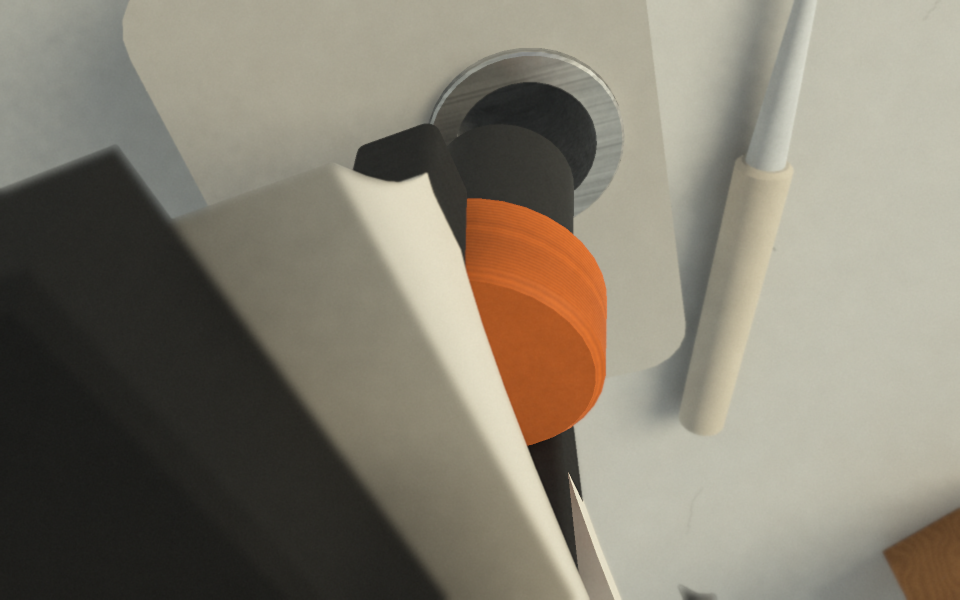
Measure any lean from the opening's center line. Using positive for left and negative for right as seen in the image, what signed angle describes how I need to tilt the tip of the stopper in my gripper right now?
11°
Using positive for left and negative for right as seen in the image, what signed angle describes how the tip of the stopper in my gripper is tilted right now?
-11°
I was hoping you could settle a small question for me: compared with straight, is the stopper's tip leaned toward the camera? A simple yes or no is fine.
Yes
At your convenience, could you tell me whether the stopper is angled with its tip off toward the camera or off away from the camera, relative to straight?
Toward
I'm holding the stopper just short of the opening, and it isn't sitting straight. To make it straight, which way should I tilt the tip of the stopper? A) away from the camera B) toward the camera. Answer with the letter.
A
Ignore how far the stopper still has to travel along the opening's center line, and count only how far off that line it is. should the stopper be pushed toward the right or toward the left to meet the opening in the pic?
toward the right
